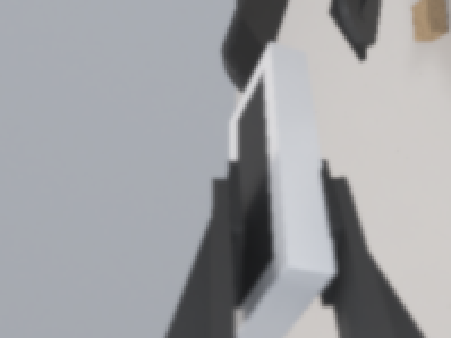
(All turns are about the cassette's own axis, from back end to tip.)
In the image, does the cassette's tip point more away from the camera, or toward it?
away
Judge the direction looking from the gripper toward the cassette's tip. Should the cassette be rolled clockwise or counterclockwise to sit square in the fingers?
counterclockwise
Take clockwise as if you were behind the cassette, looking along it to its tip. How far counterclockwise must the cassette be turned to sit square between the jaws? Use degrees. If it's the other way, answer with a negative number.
19
